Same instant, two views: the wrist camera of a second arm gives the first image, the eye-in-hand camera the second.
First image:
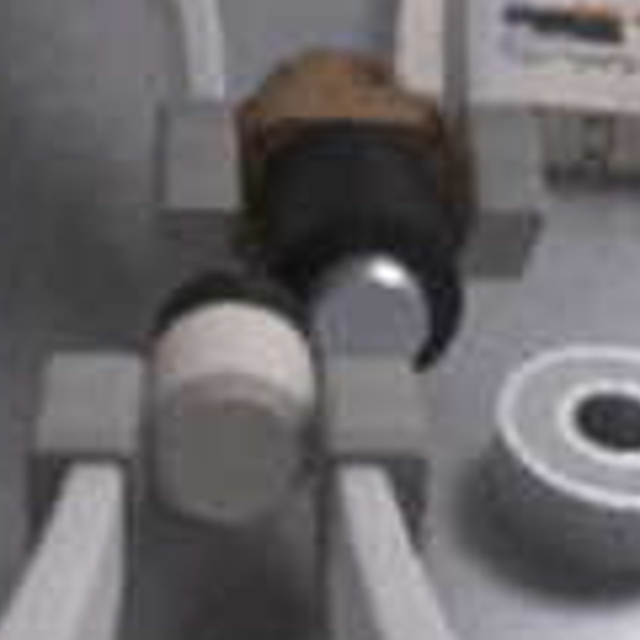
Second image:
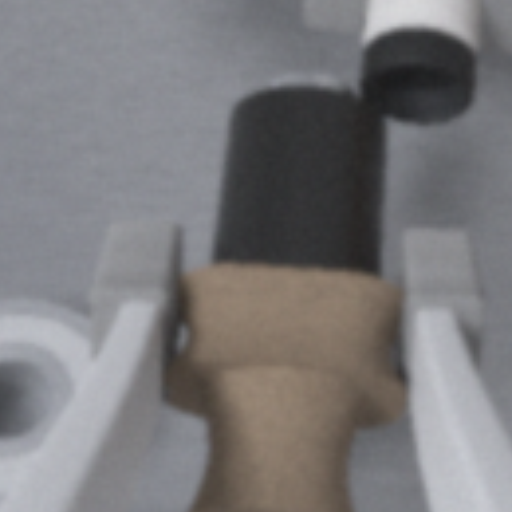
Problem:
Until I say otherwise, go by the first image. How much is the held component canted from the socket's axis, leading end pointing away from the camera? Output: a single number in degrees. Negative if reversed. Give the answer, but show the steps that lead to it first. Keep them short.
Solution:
Leading end at x=369, y=328
50 mm back along its center line: x=334, y=155
If it were straight, that would be at x=348, y=151
The difference has a component of 3.0 px farther from the camera
At about 6.53 px/mm, that's 3.0 / 6.53 = 0.5 mm
Its tail end leans asin(0.5 / 50) = 1° that way, so its leading end points closer to the camera
Answer: -1

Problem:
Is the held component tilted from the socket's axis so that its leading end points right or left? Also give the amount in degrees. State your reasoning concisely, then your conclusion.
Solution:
Leading end at x=369, y=328
50 mm back along its center line: x=334, y=155
If it were straight, that would be at x=348, y=151
The difference has a component of 14.7 px left
At about 7.15 px/mm, that's 14.7 / 7.15 = 2.1 mm
Its tail end leans asin(2.1 / 50) = 2° that way, so its leading end points right
Answer: Right, 2 degrees

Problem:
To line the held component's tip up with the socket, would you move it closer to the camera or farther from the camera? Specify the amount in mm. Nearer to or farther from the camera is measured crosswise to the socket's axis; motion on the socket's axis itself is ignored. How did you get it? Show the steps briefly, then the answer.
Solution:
The first image: leading end at x=369, y=328, socket at x=231, y=337
The second image: leading end at x=311, y=96, socket at x=416, y=95
Let g be the gap along the axis, d the offset away from the first image's camera, and s the offset to the right in the first image
s ≈ 15.6 mm
In the first image it looks 1.3 mm out along the axis: 0.5 g - 0.87 d + 0.07 s = 1.3
In the second image it looks 1.5 mm out along the axis: 0.83 g + 0.54 d - 0.09 s = 1.5
Solving: g = 2.7 mm, d = 1.3 mm
Answer: Closer, 1.3 mm

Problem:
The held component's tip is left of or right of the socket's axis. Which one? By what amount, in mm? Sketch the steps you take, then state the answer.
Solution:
Leading end at x=369, y=328, socket at x=231, y=337
Gap along the axis ≈ 2.6 mm
Pushed straight in, it lands at x=371, y=339
Its miss has a component of 139.0 px right
Scale that way ≈ 8.91 px/mm
Offset = 139.0 / 8.91 = 15.6 mm
Answer: Right, 15.6 mm
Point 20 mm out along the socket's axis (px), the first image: x=233, y=256
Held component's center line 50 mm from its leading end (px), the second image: x=281, y=423
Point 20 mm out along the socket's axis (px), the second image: x=406, y=211
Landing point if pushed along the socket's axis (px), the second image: x=313, y=81

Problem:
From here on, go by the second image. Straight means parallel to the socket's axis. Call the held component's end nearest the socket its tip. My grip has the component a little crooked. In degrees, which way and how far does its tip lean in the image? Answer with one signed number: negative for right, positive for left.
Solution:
2°
